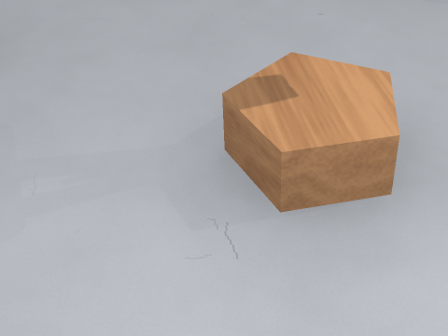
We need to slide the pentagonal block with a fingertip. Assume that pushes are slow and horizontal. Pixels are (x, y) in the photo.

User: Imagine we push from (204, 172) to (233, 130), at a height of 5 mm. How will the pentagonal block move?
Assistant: It slides, and turns clockwise by about 20° (seen from above).
